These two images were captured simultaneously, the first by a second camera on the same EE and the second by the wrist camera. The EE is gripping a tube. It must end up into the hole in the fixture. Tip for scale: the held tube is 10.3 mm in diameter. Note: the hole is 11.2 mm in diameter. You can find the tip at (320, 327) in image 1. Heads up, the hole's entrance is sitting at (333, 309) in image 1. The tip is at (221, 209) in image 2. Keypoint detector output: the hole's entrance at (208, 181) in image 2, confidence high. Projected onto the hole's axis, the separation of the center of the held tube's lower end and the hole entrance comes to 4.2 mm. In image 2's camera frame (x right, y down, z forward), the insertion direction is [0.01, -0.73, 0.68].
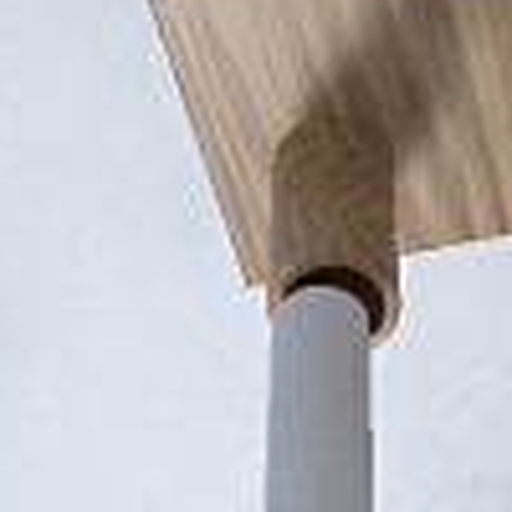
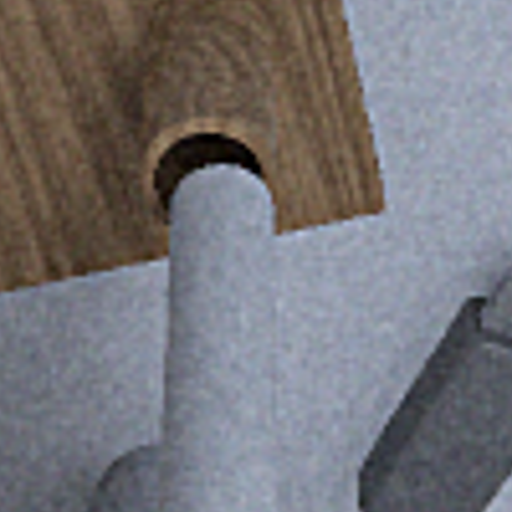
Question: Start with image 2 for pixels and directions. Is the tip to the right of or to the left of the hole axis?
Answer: right

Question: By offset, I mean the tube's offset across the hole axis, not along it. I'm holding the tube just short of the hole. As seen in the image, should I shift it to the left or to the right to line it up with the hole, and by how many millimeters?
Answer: To the left, 1 mm

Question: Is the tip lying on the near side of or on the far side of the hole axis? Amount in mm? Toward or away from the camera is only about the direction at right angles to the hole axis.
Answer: far side, 1 mm
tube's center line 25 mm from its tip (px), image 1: (319, 481)
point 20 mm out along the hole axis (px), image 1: (333, 426)
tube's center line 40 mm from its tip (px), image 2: (219, 474)
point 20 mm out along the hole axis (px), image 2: (206, 299)
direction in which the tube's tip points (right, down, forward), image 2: [0.01, -0.73, 0.68]
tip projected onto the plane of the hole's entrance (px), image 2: (222, 185)
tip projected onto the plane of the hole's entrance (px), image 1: (320, 304)
